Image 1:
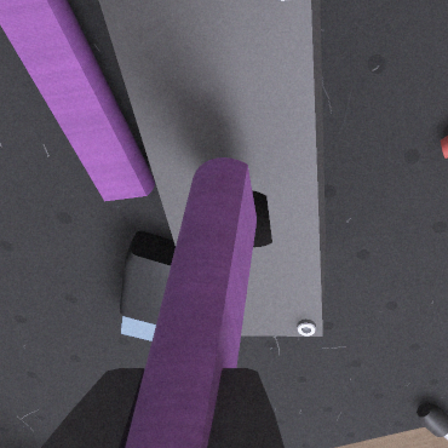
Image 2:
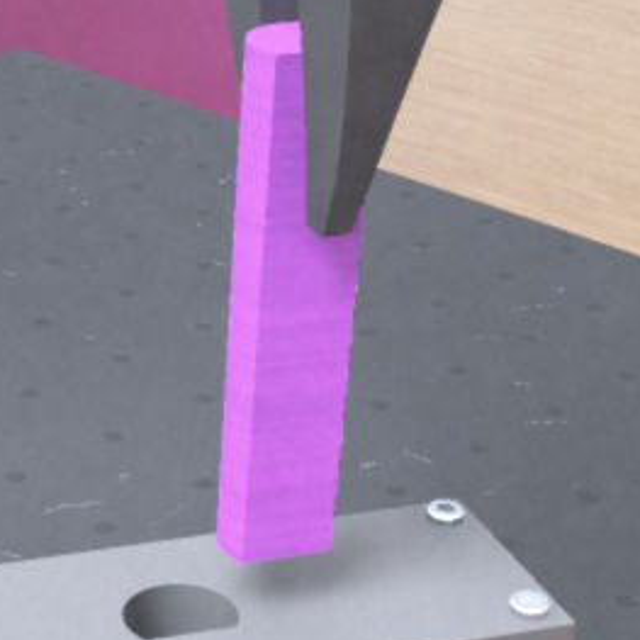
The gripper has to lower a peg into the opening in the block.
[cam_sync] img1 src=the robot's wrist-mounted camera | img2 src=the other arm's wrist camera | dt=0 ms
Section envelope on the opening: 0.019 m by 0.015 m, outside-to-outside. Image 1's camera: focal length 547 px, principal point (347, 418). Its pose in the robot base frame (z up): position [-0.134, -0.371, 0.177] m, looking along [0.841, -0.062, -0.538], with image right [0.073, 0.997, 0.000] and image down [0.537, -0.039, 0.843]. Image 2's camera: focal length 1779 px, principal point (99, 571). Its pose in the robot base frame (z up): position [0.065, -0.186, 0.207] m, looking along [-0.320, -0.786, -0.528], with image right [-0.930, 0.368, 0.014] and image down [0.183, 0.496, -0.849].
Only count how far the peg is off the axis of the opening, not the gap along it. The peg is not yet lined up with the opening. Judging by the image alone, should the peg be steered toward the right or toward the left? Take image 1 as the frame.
Toward the right
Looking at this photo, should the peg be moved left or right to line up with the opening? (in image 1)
It should be moved right.
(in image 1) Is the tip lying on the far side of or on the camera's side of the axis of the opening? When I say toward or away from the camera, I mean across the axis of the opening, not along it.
camera's side
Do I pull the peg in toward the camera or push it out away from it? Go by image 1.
Push it out away from the camera, 14.9 mm.
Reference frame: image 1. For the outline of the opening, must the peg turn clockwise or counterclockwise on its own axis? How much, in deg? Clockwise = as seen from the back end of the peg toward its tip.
clockwise, 1 deg
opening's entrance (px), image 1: (249, 219)
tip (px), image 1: (230, 193)
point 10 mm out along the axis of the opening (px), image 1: (246, 244)
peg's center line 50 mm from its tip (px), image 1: (201, 353)
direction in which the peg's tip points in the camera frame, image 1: [0.00, -0.84, 0.54]
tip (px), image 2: (273, 540)
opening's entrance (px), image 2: (180, 615)
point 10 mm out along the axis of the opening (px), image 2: (183, 562)
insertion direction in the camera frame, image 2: [-0.01, 0.85, 0.53]
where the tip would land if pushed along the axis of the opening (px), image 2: (269, 596)
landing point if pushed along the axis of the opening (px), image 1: (235, 166)
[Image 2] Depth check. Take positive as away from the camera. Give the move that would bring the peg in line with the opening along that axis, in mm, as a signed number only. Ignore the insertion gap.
-7.3
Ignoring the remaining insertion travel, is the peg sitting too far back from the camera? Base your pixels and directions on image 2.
Yes.
